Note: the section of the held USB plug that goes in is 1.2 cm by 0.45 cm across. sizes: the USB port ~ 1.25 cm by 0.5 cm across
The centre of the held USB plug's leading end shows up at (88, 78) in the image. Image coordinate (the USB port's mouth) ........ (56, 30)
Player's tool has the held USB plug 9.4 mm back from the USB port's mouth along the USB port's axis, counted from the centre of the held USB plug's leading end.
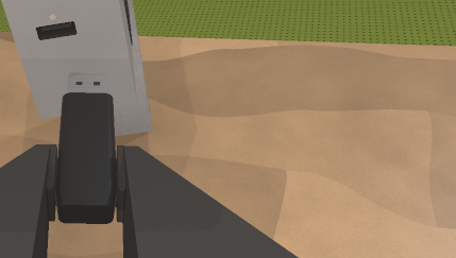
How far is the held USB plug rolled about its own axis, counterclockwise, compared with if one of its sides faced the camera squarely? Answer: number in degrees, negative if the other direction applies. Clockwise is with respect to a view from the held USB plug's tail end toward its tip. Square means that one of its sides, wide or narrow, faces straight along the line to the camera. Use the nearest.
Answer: 0
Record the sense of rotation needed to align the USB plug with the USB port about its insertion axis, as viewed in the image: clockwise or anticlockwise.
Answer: anticlockwise
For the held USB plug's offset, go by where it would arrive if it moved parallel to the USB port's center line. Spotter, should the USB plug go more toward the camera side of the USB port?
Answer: Yes
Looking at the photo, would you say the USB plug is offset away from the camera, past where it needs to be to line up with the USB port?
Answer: Yes
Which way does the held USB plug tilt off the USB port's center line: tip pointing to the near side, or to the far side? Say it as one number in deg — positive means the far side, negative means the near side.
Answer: 0
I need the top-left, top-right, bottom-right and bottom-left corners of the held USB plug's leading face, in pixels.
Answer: (68, 72), (107, 72), (106, 84), (69, 83)
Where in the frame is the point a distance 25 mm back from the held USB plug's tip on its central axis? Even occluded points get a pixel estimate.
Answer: (87, 131)
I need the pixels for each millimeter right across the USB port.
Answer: 3.2
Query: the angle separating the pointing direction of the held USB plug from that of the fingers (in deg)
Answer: 0
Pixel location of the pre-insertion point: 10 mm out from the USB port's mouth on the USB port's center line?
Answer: (54, 48)
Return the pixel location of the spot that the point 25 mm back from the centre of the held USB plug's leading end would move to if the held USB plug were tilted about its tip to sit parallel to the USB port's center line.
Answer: (87, 131)
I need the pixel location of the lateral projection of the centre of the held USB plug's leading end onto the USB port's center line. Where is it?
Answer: (54, 47)
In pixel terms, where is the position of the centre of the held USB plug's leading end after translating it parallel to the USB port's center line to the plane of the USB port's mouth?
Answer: (88, 61)
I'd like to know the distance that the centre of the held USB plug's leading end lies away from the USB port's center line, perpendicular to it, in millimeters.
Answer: 15.4
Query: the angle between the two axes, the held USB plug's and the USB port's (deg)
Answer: 0
